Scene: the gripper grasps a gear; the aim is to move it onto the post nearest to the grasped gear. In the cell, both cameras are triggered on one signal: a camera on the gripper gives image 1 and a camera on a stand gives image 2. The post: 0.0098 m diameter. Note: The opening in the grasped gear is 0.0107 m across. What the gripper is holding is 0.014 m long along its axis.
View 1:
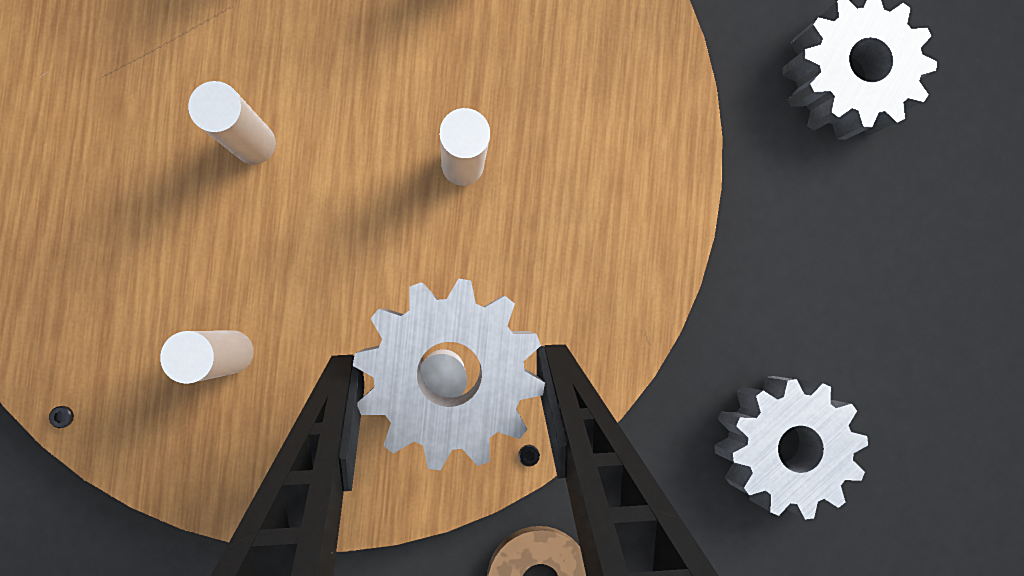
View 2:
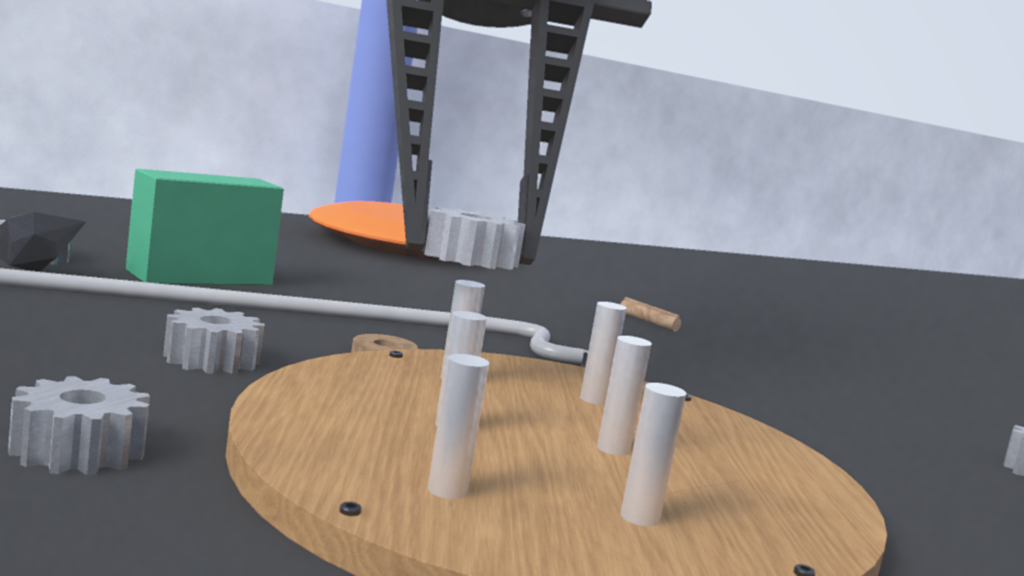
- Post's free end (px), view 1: (441, 379)
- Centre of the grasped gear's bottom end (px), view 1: (450, 367)
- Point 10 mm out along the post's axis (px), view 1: (440, 382)
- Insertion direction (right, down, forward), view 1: [-0.07, 0.04, 1.00]
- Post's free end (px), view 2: (470, 283)
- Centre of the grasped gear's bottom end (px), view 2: (470, 258)
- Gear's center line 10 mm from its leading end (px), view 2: (475, 228)
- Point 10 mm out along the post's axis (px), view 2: (475, 254)
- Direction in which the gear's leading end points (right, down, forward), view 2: [-0.17, 0.97, 0.16]
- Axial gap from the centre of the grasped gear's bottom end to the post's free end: 9 mm
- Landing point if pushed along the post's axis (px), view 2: (465, 284)
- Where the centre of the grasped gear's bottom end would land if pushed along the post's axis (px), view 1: (450, 365)
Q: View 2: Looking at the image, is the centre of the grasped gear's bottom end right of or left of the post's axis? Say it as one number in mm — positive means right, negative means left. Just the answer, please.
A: -1
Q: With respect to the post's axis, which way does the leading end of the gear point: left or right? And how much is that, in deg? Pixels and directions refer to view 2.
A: 0°
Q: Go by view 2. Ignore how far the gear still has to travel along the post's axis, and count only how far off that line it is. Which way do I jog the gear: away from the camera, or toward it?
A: away
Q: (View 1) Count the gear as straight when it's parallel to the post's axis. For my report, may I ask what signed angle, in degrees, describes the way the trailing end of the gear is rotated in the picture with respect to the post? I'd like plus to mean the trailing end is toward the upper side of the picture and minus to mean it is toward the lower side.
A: -2°
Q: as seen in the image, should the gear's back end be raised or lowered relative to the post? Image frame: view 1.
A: it should be raised.
